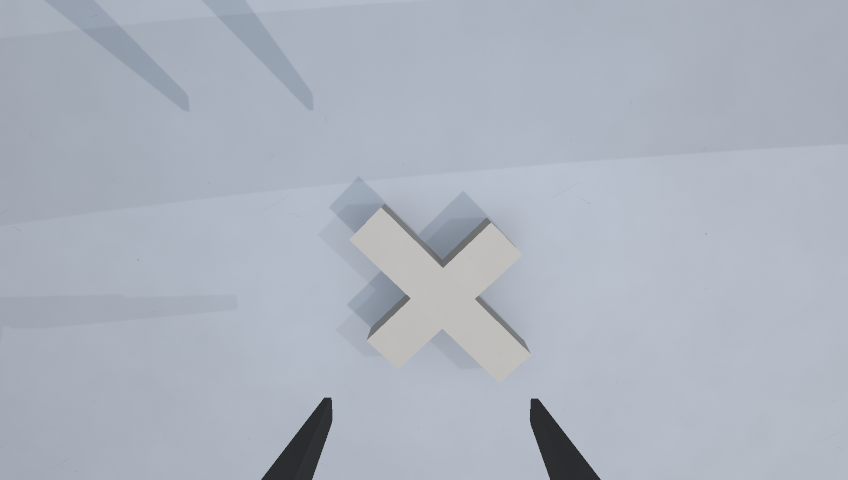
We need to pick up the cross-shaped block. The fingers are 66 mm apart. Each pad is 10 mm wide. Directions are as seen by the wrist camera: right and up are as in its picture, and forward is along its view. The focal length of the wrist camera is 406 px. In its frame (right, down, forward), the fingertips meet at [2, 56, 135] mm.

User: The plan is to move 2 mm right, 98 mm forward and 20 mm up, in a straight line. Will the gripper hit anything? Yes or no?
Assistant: No
